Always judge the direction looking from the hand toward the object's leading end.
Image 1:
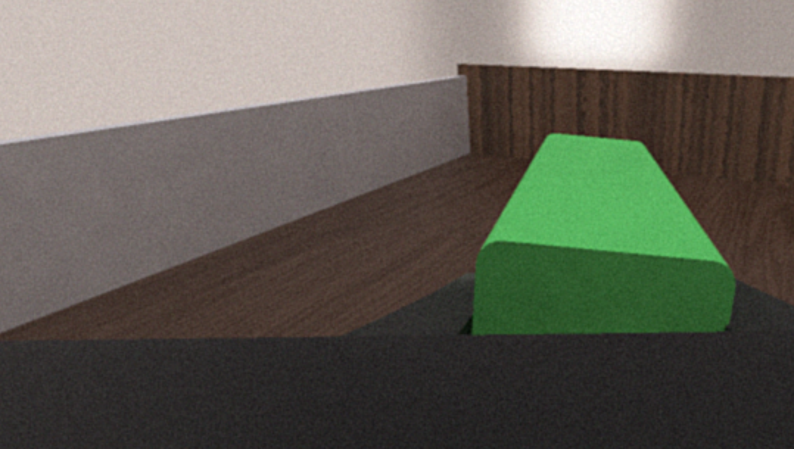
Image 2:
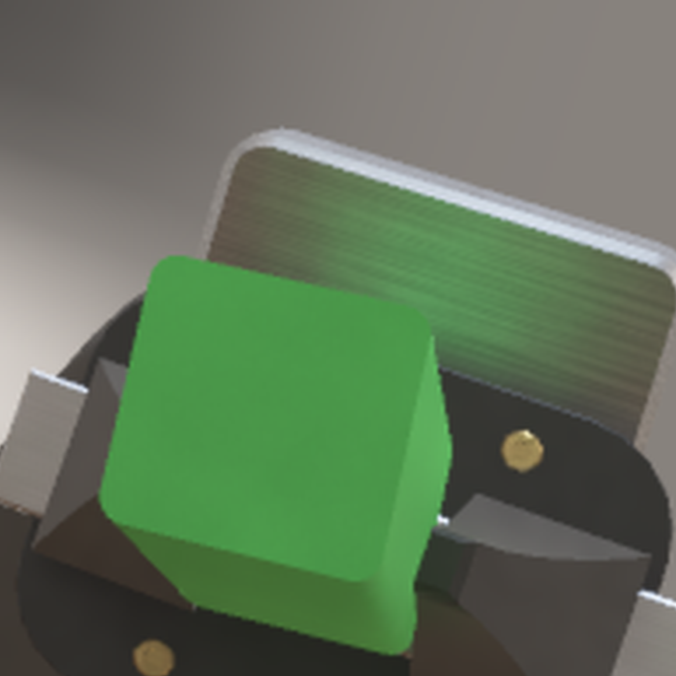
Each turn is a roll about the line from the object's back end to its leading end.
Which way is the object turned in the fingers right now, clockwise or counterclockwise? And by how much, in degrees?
7° clockwise
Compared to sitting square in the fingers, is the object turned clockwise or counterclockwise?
Clockwise
